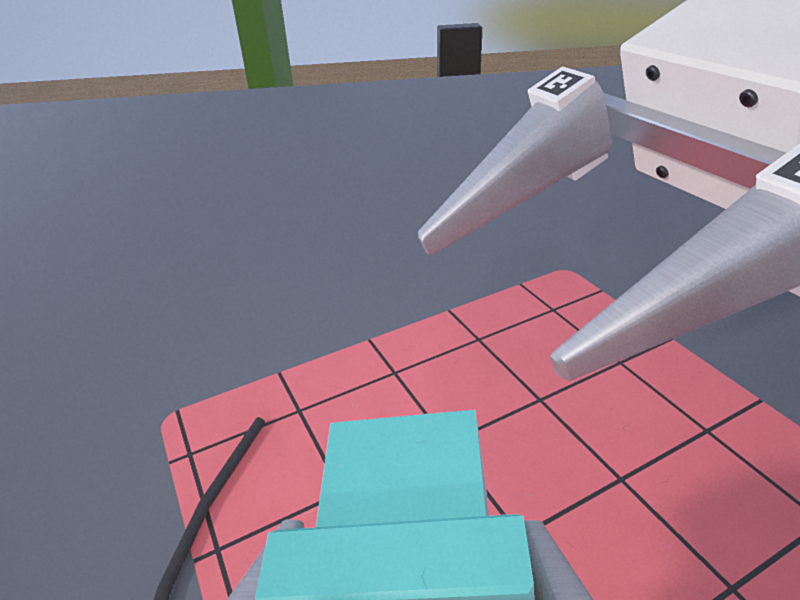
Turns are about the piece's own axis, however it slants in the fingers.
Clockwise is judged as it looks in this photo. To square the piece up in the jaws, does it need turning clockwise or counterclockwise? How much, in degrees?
Clockwise, 8°
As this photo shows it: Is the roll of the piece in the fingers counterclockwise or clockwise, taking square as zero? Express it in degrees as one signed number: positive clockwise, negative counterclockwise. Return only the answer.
-8
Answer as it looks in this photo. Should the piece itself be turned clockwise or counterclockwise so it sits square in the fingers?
Clockwise
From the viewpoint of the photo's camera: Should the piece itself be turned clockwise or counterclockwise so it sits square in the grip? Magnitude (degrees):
Clockwise, 8°
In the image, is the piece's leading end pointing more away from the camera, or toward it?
Away
